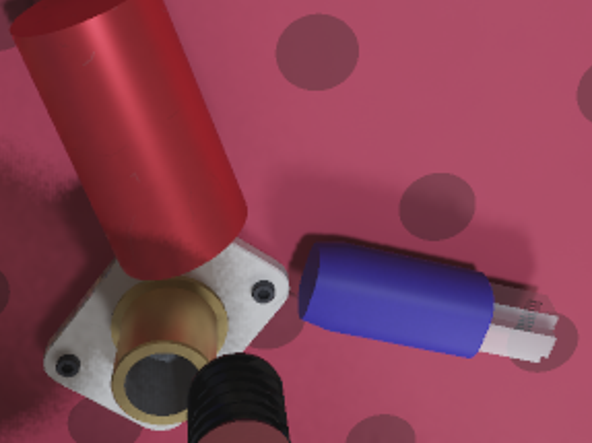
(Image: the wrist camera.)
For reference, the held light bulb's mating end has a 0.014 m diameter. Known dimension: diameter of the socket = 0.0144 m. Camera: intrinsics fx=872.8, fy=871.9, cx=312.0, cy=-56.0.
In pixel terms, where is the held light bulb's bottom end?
(235, 392)

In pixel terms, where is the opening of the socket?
(163, 384)

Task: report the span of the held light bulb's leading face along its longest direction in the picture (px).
94

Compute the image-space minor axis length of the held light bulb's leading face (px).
80

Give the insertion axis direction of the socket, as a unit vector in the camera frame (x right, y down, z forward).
[-0.08, -0.28, 0.96]

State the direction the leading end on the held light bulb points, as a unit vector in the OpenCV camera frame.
[-0.14, -0.20, 0.97]

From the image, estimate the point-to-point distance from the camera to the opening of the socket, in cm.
18.4 cm

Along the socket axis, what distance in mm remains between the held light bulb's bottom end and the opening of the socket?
31.2 mm

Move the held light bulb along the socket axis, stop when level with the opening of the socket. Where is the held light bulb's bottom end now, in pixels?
(235, 256)

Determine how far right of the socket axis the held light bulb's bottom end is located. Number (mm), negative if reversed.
11.6

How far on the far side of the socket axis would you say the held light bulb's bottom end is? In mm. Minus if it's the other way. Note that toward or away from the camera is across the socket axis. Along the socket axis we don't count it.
-28.1

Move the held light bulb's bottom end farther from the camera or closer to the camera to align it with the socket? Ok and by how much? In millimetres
28.1 mm farther

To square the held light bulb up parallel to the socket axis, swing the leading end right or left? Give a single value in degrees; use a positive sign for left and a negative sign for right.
-3

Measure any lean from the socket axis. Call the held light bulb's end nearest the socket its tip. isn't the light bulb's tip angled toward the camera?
no

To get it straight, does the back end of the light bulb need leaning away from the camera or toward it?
Away from the camera
